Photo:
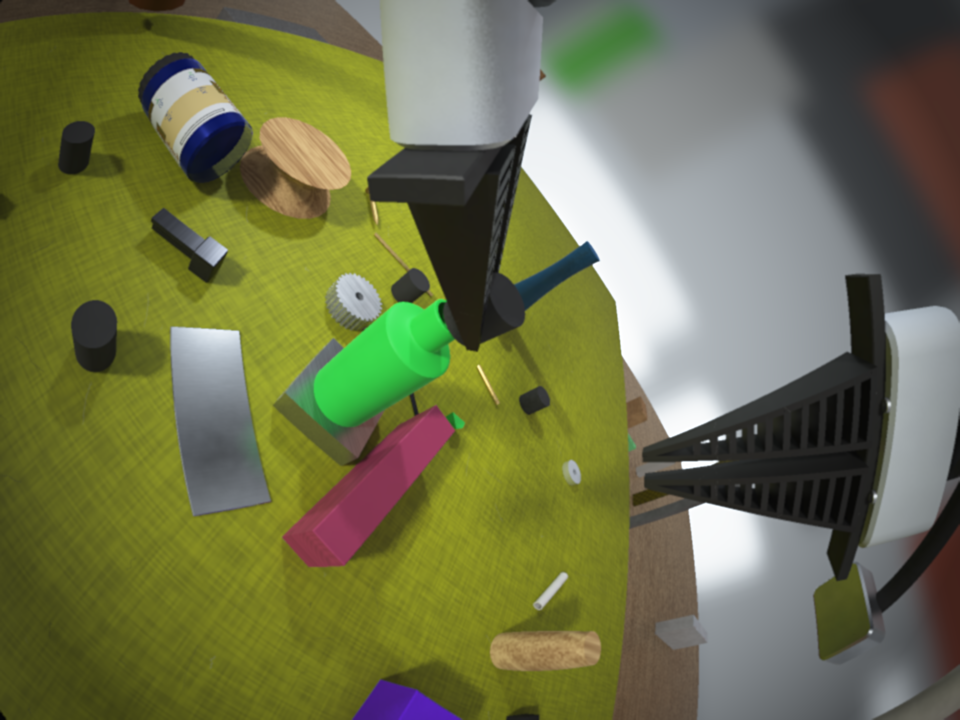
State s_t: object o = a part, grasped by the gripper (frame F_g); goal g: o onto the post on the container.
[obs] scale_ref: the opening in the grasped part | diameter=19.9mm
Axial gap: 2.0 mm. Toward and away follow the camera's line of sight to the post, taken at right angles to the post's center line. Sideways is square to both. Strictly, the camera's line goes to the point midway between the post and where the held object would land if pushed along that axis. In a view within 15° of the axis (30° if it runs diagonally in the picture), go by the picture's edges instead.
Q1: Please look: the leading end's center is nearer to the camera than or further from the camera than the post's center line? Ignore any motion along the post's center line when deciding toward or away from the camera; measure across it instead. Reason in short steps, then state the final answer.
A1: Leading end at (463, 321), post at (450, 316)
Gap along the axis ≈ 2.0 mm
Pushed straight on, it lands at (459, 324)
Its miss has a component of 3.6 px further from the camera
Scale that way ≈ 1.13 px/mm
Offset = 3.6 / 1.13 = 3.2 mm
Answer: Further
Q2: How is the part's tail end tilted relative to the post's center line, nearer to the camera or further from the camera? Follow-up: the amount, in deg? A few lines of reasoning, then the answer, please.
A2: Leading end at (463, 321)
20 mm back along its center line: (497, 304)
If it were straight, that would be at (496, 299)
The difference has a component of 2.2 px nearer to the camera
At about 0.95 px/mm, that's 2.2 / 0.95 = 2.3 mm
Its tail end leans asin(2.3 / 20) = 7° that way, so its leading end points further from the camera
Answer: Nearer, 7°
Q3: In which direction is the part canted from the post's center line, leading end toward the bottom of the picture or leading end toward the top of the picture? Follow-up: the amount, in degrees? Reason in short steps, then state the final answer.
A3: Leading end at (463, 321)
20 mm back along its center line: (497, 304)
If it were straight, that would be at (496, 299)
The difference has a component of 4.4 px toward the bottom of the picture
At about 2.36 px/mm, that's 4.4 / 2.36 = 1.9 mm
Its tail end leans asin(1.9 / 20) = 5° that way, so its leading end points toward the top of the picture
Answer: Up, 5°
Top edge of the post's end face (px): (438, 299)
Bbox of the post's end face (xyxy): [434, 298, 465, 335]
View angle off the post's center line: 59°
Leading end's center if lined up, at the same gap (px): (453, 314)
